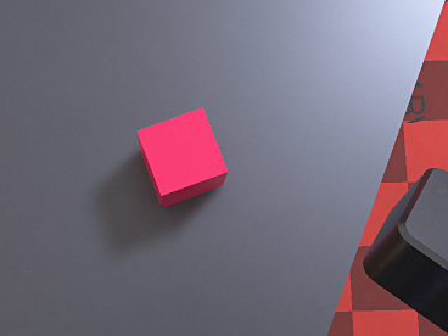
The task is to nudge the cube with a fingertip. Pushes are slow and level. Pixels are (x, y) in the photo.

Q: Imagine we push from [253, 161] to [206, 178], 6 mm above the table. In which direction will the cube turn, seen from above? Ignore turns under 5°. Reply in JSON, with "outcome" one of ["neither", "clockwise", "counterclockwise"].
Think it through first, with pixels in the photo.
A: In the photo, it goes mostly left.
The center of mass is at [181, 159]. Projected to the push's height, it's at [181, 164].
The push's line passes below the center of mass.
Pushing left, below the center of mass, turns it clockwise.
Answer: {"outcome": "clockwise"}
